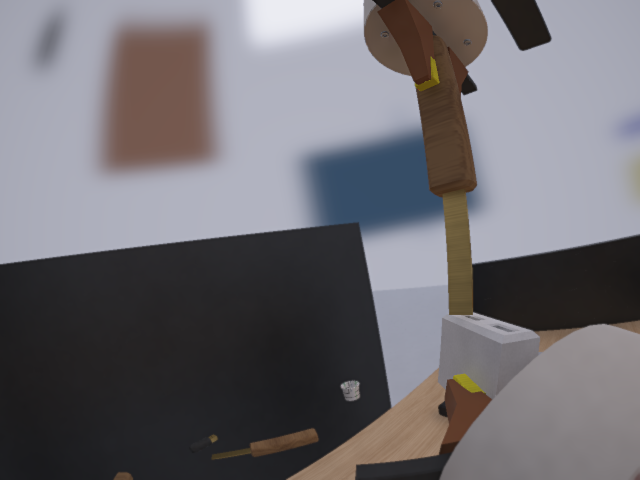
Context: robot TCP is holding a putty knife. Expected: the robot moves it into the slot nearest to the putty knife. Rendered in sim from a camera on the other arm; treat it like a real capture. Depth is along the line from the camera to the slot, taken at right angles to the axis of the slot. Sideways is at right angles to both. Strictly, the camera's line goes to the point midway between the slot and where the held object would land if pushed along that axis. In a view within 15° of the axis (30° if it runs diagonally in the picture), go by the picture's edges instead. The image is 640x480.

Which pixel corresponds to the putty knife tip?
[460, 315]
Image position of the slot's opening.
[473, 317]
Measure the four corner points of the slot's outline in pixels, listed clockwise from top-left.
[462, 315], [469, 314], [484, 319], [476, 320]
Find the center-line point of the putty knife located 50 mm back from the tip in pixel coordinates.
[454, 199]
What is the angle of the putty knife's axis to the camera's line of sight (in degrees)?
85 degrees
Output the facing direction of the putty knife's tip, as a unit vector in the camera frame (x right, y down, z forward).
[0.00, 0.98, -0.18]
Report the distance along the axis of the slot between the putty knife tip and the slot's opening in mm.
1.4 mm
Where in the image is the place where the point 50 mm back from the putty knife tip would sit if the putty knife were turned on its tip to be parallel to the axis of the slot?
[459, 197]
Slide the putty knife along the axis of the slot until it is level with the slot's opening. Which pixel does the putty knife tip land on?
[460, 318]
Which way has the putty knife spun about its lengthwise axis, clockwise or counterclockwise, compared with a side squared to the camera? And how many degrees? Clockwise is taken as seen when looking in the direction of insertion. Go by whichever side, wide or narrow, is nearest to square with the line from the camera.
Clockwise, 23 degrees
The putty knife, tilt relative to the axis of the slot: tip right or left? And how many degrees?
Right, 3 degrees
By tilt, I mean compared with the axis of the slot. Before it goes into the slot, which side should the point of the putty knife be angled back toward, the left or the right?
It should be angled back toward the left.
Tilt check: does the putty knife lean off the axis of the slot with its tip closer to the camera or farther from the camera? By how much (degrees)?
Closer, 5 degrees
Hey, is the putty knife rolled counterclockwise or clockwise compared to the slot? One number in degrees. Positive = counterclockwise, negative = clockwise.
+40
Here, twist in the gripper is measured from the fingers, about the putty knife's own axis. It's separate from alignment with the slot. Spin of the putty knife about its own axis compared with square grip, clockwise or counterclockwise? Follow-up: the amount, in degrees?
0 degrees
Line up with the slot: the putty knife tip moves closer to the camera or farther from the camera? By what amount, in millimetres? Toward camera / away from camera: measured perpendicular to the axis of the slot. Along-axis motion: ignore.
Unclear from this view: somewhere between 3.0 mm closer and 8.0 mm farther. I'd look again from closer, or from another side.
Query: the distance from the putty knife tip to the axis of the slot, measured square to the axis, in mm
6.1 mm
